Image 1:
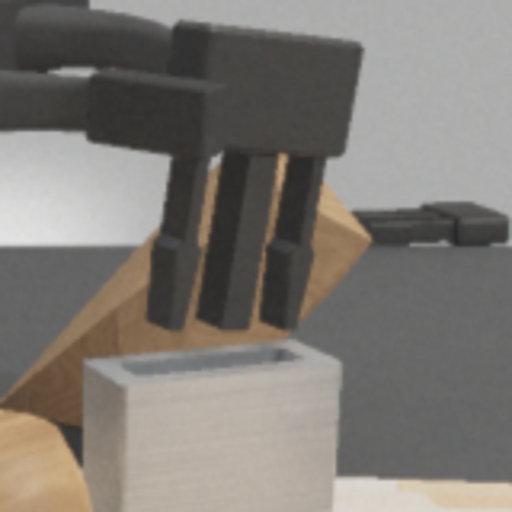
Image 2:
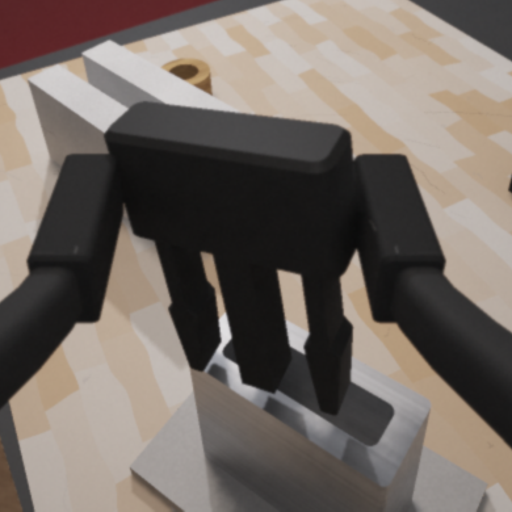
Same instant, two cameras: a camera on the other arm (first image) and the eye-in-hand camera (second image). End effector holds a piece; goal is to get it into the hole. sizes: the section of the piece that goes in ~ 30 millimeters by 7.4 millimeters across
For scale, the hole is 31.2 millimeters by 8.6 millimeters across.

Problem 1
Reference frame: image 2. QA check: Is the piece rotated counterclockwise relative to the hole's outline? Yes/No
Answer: Yes
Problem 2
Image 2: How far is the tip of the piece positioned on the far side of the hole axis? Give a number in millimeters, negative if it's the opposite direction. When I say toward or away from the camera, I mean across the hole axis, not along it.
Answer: -1.7
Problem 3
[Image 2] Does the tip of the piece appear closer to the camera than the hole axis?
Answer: yes
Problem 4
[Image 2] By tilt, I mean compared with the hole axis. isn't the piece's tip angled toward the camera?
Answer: yes
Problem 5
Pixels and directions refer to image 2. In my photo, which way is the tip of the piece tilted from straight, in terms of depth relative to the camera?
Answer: Toward the camera
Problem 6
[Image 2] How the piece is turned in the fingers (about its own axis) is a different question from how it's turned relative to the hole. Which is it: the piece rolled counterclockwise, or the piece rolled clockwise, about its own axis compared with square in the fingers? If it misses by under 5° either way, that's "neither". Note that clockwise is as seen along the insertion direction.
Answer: clockwise
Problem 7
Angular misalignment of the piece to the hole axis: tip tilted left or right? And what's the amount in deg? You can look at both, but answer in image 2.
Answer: 6° right
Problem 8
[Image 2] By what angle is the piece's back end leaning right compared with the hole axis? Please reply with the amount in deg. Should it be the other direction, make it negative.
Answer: -6
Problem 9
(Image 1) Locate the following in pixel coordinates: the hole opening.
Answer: (211, 361)
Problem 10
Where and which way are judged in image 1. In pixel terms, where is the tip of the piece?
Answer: (221, 326)
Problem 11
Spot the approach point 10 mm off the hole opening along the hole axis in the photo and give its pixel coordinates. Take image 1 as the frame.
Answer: (213, 302)
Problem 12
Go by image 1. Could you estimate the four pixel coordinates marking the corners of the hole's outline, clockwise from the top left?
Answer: (115, 364), (282, 347), (308, 359), (136, 377)
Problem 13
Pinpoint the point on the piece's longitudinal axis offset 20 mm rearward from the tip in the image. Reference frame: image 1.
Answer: (241, 208)
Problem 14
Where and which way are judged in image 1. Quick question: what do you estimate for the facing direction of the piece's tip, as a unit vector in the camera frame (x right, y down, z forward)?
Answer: [-0.12, 0.96, 0.27]
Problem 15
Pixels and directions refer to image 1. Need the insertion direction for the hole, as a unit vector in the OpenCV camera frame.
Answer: [0.01, 0.96, 0.29]
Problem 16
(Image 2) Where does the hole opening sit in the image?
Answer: (304, 379)
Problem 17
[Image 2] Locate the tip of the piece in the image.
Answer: (267, 372)
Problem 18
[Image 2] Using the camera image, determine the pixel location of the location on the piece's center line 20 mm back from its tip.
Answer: (250, 286)
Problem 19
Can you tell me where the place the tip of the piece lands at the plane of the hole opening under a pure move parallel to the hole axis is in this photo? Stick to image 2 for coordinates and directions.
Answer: (268, 388)
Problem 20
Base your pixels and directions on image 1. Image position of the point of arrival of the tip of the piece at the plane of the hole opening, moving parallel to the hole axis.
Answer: (221, 352)
